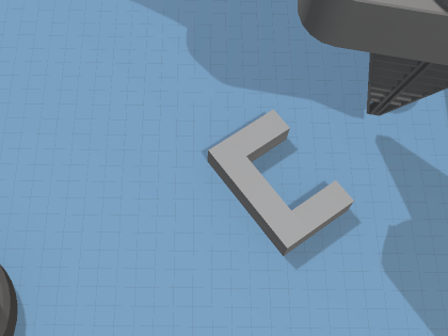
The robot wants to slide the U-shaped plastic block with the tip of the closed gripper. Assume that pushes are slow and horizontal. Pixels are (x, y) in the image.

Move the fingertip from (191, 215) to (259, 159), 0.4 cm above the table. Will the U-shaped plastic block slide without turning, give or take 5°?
No.
